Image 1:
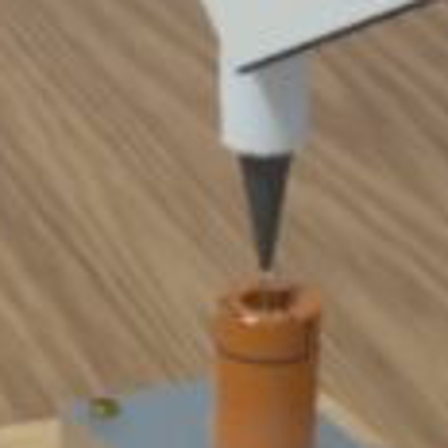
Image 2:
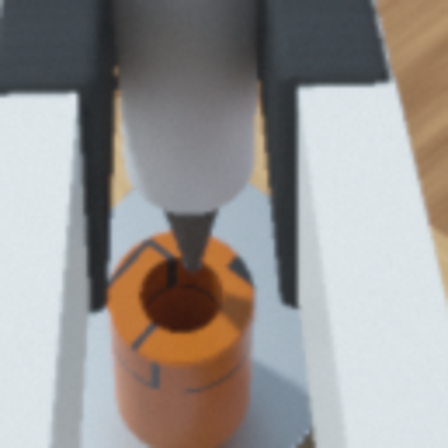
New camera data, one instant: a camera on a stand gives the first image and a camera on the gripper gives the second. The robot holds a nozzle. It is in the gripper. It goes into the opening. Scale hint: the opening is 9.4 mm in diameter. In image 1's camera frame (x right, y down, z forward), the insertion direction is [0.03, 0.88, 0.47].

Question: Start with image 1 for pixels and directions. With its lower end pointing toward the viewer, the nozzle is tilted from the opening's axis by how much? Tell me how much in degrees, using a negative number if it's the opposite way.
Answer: 0
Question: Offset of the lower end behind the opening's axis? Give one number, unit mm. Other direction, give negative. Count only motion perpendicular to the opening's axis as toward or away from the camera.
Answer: +1.7
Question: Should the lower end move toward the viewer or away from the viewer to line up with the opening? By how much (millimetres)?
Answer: Toward, 1.7 mm
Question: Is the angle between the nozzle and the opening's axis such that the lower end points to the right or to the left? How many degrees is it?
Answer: Right, 3 degrees
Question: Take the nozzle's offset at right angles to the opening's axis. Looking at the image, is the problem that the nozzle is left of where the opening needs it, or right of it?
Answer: It's left of it.
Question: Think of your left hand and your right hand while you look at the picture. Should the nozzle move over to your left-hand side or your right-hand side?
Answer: It should move over to the right-hand side.
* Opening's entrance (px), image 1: [269, 299]
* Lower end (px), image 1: [265, 269]
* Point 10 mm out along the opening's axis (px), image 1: [272, 240]
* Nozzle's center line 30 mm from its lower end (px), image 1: [265, 85]
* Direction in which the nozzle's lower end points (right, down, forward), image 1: [0.07, 0.88, 0.46]
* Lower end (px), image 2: [192, 265]
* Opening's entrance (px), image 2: [181, 294]
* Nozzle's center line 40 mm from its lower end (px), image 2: [186, 50]
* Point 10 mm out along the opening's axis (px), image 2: [181, 252]
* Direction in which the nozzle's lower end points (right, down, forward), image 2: [0.02, 0.66, 0.75]
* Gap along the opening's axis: 4.5 mm
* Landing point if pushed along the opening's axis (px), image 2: [192, 283]
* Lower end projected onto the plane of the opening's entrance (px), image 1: [264, 295]
